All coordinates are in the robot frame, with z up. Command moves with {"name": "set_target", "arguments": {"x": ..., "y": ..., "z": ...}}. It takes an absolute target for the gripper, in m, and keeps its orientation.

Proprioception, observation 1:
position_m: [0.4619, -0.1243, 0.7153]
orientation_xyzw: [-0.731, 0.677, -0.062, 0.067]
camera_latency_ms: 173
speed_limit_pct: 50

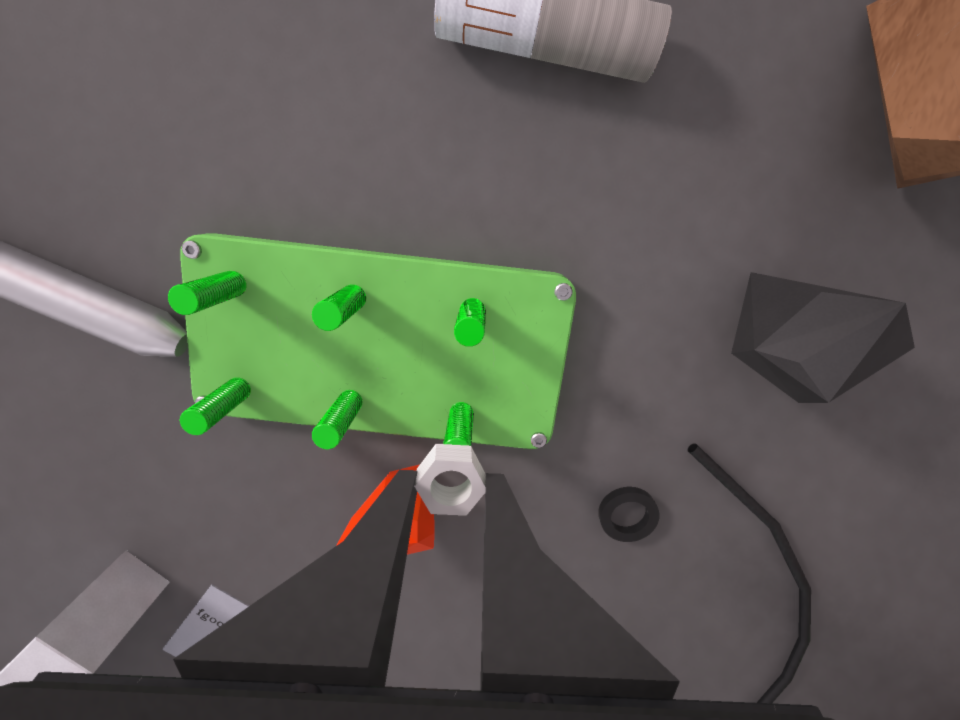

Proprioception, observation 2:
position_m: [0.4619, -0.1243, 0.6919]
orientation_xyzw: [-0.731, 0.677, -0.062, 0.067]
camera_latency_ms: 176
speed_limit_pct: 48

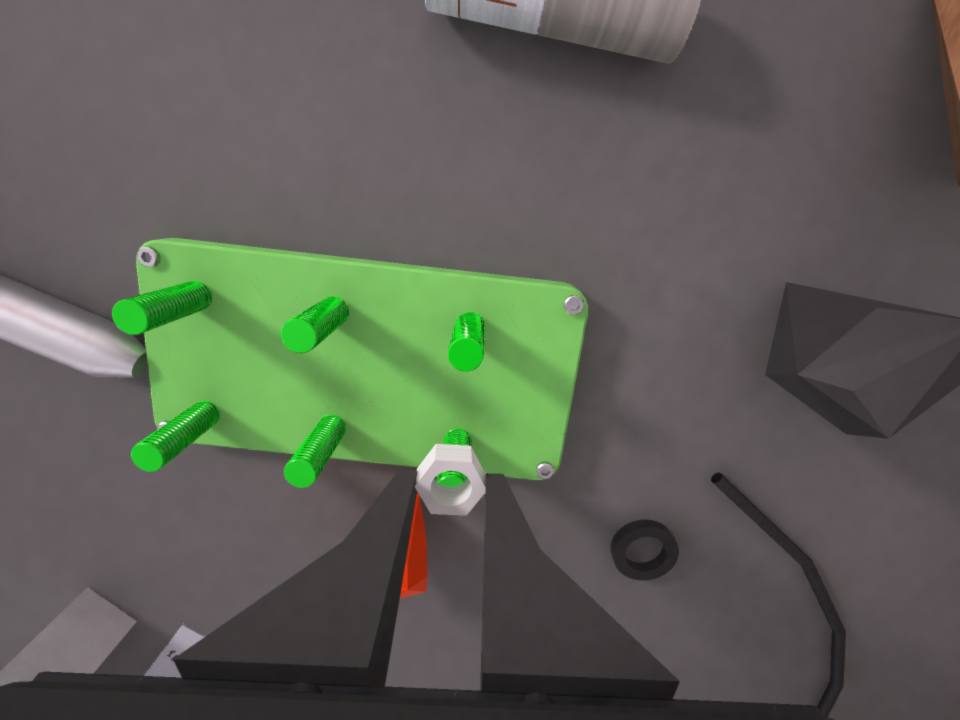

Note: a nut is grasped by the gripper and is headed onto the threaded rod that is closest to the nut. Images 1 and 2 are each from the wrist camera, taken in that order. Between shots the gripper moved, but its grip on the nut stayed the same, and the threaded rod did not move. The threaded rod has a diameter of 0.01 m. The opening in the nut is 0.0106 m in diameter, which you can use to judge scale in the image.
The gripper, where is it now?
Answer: [0.4619, -0.1243, 0.6919]

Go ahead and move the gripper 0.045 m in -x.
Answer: {"name": "set_target", "arguments": {"x": 0.4169, "y": -0.1243, "z": 0.6919}}

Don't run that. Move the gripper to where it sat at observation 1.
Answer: {"name": "set_target", "arguments": {"x": 0.4619, "y": -0.1243, "z": 0.7153}}
